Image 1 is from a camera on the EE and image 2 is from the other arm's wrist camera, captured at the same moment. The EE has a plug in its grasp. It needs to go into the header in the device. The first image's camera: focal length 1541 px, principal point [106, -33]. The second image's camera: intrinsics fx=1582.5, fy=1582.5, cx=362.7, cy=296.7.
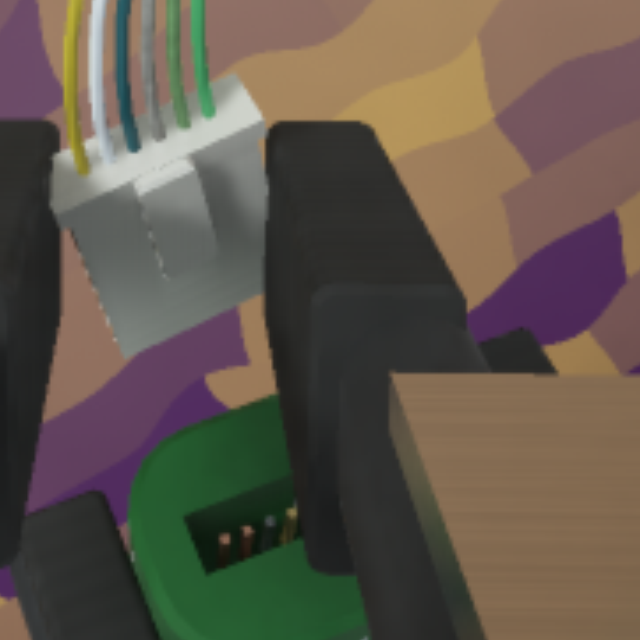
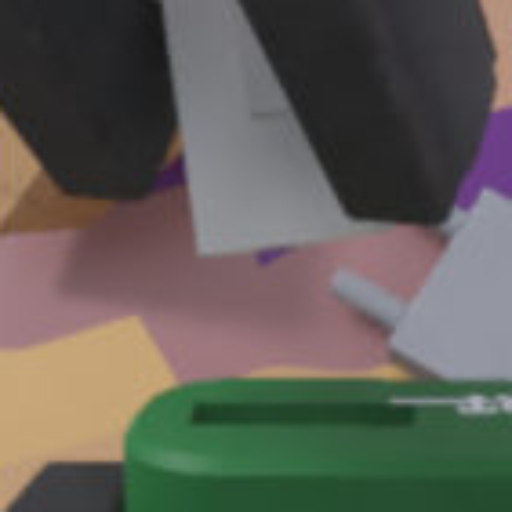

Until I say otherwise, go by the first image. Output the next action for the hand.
Swing the plug's rear end 11° to the right and 3° nearer to the camera, pivoting on its leading end. Shift the plug 9 mm to the right and 13 mm nearer to the camera. Then guide it straight in.
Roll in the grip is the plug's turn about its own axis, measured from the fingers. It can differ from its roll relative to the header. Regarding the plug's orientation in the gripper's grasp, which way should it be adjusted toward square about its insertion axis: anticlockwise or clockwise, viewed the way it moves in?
Clockwise
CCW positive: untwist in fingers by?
-23°
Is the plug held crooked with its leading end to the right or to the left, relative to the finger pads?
right
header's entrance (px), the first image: [282, 510]
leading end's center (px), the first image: [197, 300]
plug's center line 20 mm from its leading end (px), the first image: [152, 158]
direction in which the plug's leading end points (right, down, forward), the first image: [0.21, 0.67, 0.71]
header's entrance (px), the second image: [304, 413]
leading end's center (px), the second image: [297, 243]
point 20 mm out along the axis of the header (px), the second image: [303, 126]
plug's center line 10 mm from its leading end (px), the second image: [279, 115]
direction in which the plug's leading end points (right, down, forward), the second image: [0.13, 0.99, 0.09]
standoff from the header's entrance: 9 mm
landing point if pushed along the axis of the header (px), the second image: [297, 352]
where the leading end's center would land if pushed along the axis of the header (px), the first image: [195, 345]
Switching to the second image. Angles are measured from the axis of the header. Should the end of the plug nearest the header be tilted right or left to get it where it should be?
left
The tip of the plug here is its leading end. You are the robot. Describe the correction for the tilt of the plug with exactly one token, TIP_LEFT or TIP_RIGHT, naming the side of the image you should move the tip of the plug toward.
TIP_LEFT
